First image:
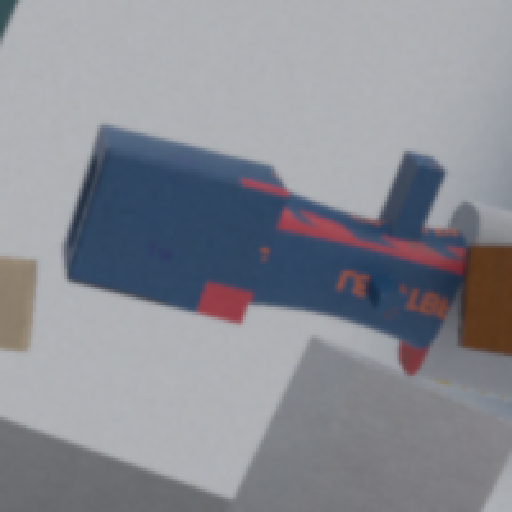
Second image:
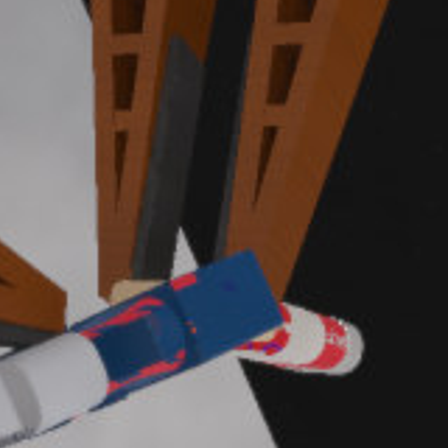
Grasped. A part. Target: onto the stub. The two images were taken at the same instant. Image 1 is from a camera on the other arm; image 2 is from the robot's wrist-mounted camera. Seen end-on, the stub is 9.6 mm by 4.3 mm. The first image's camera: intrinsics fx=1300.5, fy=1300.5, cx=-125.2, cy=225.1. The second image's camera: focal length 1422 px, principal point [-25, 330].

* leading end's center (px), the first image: [83, 201]
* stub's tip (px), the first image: [30, 305]
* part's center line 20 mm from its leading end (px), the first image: [273, 248]
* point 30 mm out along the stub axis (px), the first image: [341, 337]
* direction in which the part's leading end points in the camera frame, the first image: [-0.97, -0.24, 0.00]
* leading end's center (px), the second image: [218, 306]
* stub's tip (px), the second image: [146, 298]
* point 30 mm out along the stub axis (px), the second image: [32, 266]
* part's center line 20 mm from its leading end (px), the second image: [126, 348]
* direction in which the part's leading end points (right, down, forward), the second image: [0.62, -0.23, 0.75]
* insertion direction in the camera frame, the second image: [0.50, 0.09, 0.86]
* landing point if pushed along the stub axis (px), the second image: [231, 310]
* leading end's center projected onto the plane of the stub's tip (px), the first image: [42, 198]
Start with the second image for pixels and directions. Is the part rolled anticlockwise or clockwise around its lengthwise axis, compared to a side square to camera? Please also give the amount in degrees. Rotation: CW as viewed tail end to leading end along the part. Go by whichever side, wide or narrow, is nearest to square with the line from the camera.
clockwise, 1 degree
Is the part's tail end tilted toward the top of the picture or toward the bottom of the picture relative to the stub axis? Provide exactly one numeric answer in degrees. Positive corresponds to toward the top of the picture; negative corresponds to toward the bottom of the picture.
-21
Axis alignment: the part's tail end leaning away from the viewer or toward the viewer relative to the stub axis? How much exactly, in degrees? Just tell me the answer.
away, 4 degrees
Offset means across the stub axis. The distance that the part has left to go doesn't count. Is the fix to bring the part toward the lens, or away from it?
Away from the lens, 11 mm.
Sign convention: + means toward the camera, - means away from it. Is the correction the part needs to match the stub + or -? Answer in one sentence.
The correction is -.
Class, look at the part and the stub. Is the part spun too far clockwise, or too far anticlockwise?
anticlockwise
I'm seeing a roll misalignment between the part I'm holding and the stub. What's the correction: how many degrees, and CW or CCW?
23° CW
